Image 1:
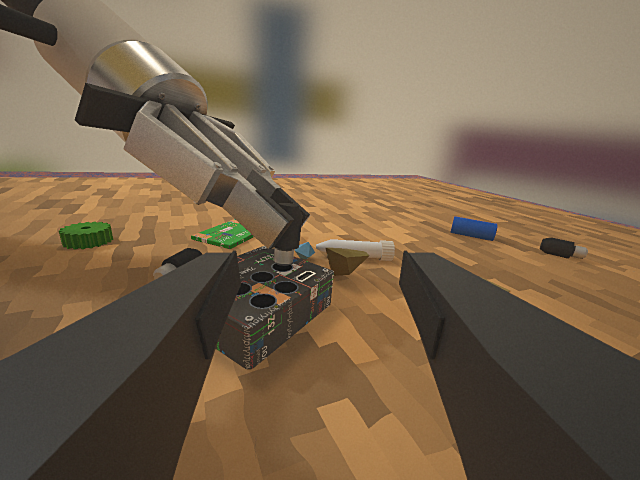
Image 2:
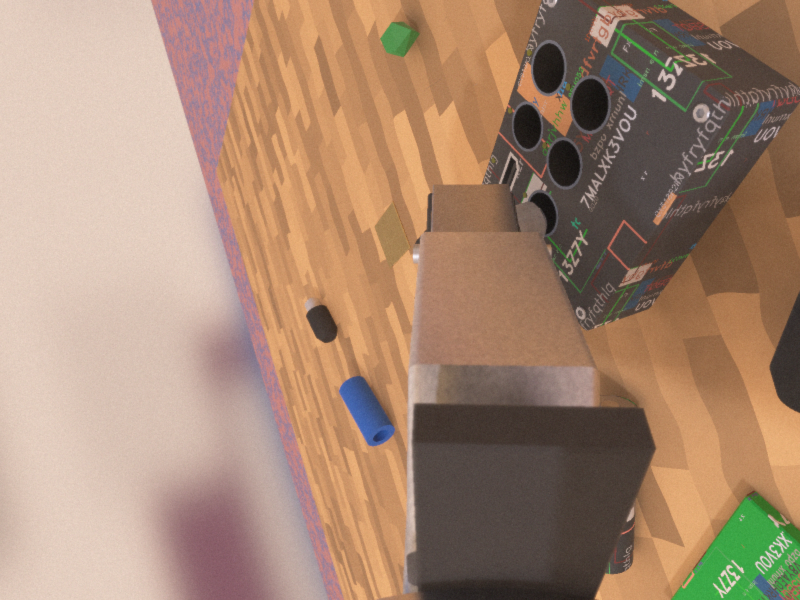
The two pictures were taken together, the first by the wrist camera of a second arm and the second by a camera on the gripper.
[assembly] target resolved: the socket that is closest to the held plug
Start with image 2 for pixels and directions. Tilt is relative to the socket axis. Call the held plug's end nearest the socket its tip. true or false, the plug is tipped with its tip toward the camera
true
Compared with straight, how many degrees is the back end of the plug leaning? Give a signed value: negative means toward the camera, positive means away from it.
+4.3°
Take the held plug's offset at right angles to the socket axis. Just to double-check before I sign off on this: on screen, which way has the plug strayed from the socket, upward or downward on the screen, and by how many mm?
Downward, 2 mm
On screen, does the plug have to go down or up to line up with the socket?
Up
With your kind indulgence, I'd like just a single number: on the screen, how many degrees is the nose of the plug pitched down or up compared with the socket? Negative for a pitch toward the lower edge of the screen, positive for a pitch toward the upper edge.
+4.7°
